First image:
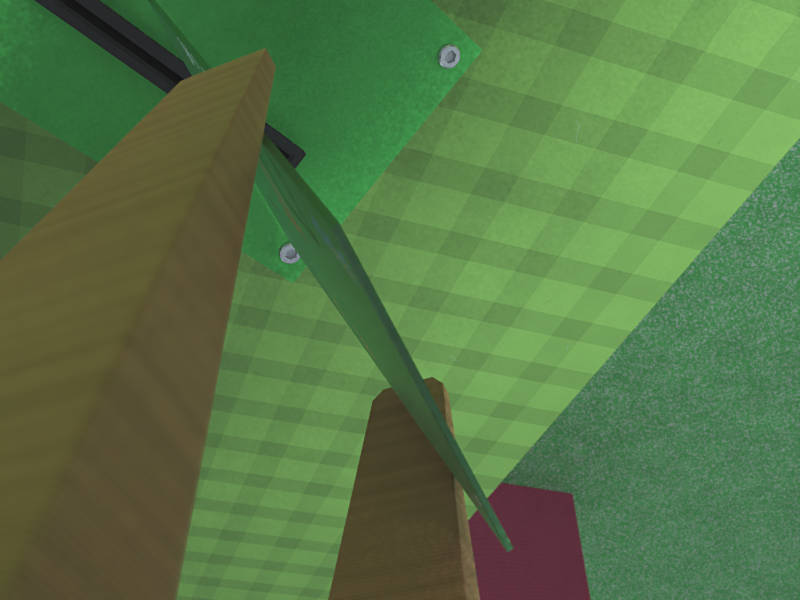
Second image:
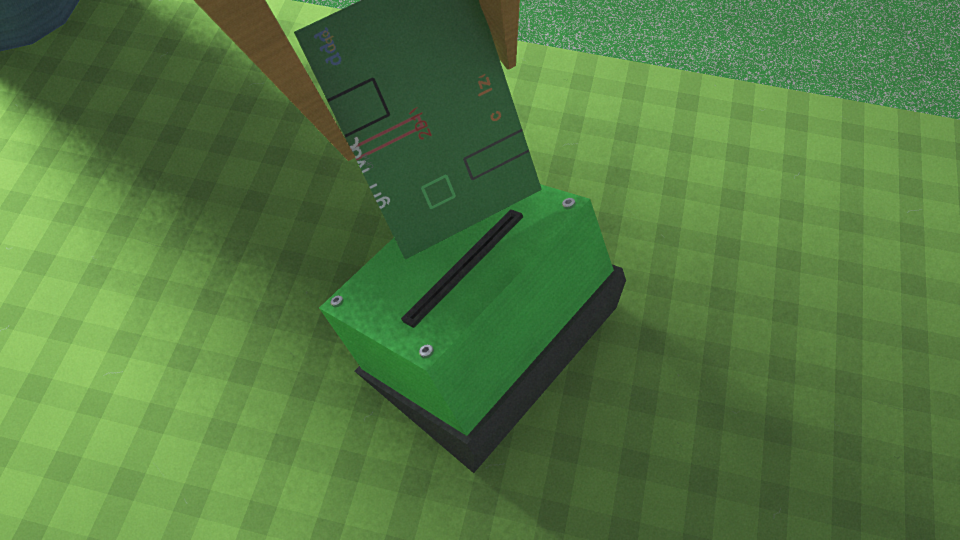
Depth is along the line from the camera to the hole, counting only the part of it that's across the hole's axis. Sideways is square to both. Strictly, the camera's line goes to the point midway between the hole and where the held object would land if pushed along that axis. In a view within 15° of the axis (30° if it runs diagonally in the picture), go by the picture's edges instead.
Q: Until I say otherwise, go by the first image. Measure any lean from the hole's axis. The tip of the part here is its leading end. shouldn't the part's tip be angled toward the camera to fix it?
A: no

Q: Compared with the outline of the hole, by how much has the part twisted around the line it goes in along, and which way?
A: Clockwise, 23°.

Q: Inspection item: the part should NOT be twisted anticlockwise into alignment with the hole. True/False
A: False

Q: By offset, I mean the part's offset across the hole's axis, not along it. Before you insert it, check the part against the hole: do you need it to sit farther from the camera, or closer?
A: Closer

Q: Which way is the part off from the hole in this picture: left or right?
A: right

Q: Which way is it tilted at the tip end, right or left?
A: left

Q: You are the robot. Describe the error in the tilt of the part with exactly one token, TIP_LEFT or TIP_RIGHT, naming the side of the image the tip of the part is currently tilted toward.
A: TIP_LEFT
